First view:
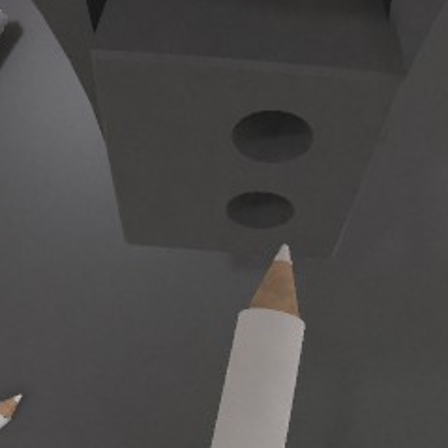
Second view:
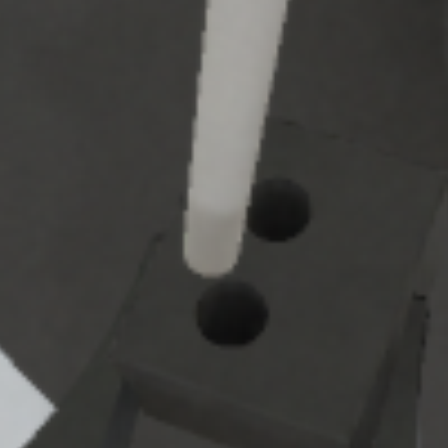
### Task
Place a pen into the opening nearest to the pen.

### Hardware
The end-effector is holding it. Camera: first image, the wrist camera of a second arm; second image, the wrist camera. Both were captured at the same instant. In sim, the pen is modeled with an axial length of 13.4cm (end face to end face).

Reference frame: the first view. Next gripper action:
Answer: Tilt the pen's back end 9.1° right and 2.8° to the near side, pivoting on its leading end. Move the pen 2 mm left. Then push it straight in.
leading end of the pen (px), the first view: [285, 246]
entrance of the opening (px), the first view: [272, 138]
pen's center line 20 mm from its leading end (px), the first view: [256, 400]
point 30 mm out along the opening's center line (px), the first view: [269, 336]
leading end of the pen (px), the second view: [207, 274]
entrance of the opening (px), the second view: [231, 313]
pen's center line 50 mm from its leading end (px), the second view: [228, 129]
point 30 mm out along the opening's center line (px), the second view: [210, 247]
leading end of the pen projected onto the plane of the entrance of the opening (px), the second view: [220, 312]
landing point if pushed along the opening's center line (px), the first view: [285, 136]

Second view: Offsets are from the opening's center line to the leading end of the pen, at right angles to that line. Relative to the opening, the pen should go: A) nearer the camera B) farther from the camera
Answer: A

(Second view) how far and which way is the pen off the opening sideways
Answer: 2 mm left
